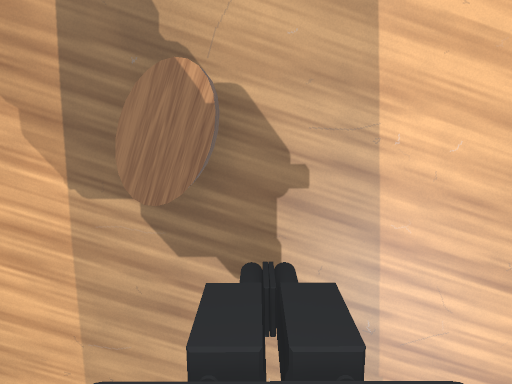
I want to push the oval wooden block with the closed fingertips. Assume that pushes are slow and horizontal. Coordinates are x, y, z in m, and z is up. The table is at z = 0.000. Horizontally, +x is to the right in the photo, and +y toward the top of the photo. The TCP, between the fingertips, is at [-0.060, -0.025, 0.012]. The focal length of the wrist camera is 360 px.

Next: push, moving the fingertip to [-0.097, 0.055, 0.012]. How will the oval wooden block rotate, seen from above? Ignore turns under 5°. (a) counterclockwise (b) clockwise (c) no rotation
a
